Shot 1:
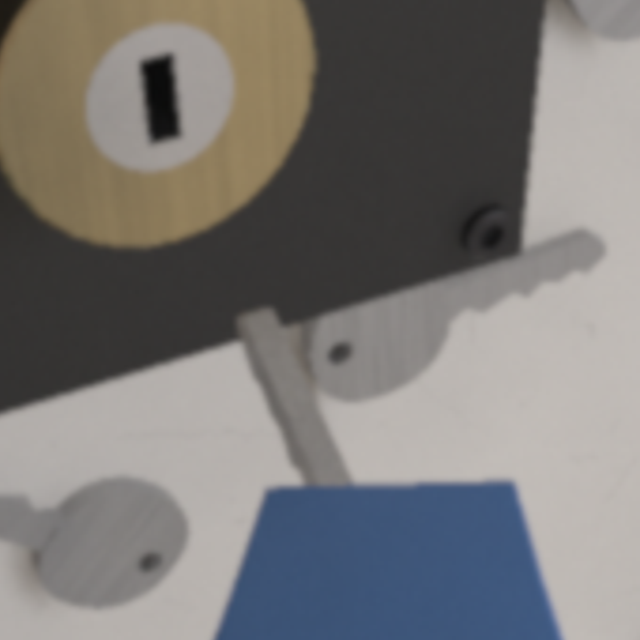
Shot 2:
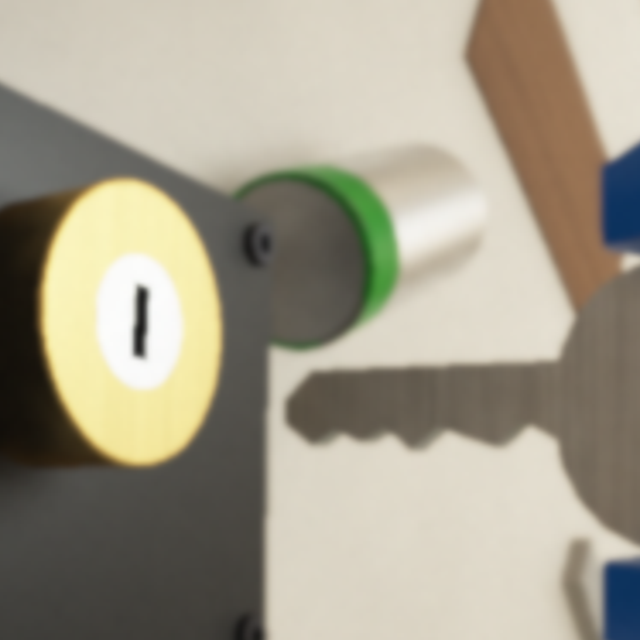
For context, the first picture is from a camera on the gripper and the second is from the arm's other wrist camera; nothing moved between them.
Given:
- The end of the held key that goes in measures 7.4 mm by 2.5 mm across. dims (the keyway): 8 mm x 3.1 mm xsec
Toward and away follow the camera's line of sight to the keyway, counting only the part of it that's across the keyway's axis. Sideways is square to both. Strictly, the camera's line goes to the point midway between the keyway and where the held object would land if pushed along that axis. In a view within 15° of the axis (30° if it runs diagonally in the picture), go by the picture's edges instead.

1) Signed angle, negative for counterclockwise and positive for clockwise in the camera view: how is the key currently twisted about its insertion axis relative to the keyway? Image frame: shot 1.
-5°
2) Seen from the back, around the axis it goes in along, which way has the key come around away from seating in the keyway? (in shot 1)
Counterclockwise
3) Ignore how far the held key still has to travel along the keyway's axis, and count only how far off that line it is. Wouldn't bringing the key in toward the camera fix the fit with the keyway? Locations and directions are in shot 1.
Yes
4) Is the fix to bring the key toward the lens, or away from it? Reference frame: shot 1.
Toward the lens, 9.1 mm.
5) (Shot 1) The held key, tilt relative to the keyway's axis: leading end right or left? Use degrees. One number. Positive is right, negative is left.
+7
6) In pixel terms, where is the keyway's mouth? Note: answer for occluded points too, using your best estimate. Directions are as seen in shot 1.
(160,99)
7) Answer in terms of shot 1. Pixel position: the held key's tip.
(252,322)
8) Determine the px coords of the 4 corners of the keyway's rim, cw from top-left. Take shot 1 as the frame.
(138,60), (173,51), (182,136), (148,145)
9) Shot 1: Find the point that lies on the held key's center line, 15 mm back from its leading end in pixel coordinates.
(308,445)
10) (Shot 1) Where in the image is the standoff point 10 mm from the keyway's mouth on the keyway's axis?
(206,161)
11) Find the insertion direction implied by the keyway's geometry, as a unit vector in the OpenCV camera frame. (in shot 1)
[-0.46, -0.71, 0.54]
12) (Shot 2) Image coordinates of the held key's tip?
(292,412)
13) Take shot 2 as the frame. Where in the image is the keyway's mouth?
(140,321)
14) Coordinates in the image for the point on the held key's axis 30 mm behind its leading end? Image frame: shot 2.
(601,406)
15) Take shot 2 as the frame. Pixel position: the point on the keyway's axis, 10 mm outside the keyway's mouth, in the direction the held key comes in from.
(221,312)
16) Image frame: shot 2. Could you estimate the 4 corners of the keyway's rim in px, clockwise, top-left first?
(133,279), (151,286), (148,363), (128,358)
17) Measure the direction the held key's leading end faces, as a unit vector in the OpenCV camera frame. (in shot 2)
[-0.88, 0.00, 0.47]
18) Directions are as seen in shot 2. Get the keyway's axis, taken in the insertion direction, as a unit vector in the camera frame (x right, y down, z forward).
[-0.93, 0.03, 0.36]
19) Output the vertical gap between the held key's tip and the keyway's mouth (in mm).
18.5 mm
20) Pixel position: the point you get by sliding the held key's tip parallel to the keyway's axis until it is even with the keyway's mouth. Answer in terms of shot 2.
(134,421)
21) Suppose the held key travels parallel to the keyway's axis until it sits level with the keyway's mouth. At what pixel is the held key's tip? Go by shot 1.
(169,202)
